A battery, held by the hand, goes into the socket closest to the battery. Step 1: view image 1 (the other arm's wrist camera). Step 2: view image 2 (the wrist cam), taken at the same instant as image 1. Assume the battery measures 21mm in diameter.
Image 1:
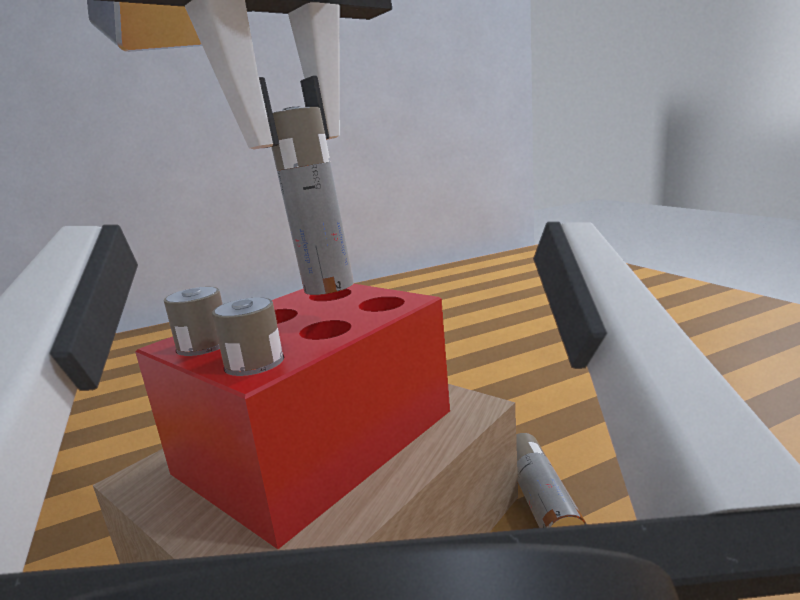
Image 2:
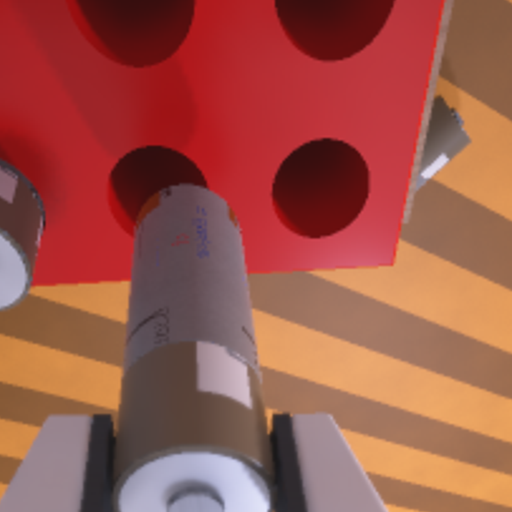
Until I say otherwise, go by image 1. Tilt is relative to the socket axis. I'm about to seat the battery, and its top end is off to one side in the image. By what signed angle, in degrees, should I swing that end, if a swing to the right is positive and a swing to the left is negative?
3°
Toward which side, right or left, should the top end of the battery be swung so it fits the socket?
right
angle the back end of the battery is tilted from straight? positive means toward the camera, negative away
-2°
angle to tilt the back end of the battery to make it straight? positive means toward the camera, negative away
+2°
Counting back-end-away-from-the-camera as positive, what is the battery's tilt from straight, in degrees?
2 degrees
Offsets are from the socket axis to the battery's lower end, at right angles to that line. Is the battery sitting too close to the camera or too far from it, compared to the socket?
Too far
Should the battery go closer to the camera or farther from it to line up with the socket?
Closer
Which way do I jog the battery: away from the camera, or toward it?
toward
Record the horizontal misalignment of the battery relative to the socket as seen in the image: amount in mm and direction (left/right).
4.2 mm right
